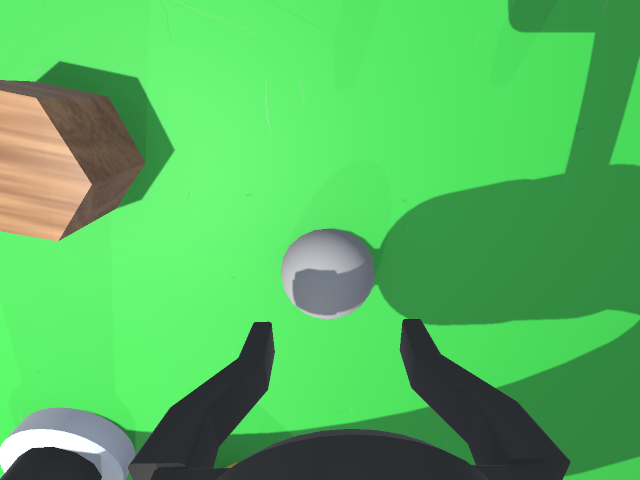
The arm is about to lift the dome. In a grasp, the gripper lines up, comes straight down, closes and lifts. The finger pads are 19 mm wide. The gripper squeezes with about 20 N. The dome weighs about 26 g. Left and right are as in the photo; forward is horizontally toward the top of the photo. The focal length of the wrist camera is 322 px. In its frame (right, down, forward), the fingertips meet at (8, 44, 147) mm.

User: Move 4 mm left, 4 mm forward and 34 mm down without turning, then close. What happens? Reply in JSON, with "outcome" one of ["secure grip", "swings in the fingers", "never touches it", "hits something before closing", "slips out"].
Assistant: {"outcome": "slips out"}
